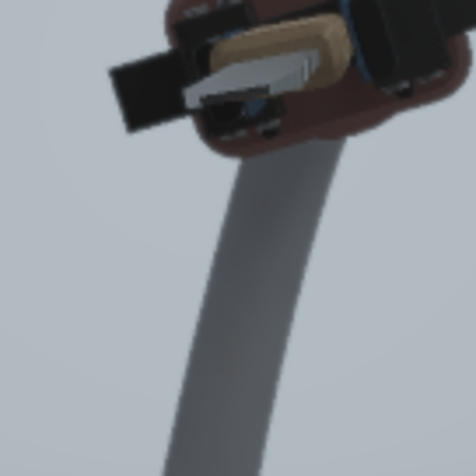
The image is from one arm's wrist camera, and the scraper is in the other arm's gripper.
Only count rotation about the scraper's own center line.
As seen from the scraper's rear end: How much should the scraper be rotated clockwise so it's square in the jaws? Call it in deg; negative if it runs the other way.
7

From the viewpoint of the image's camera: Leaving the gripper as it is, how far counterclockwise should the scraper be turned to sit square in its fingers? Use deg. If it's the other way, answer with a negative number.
7

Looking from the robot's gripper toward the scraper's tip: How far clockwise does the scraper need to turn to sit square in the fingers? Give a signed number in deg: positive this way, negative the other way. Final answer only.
7
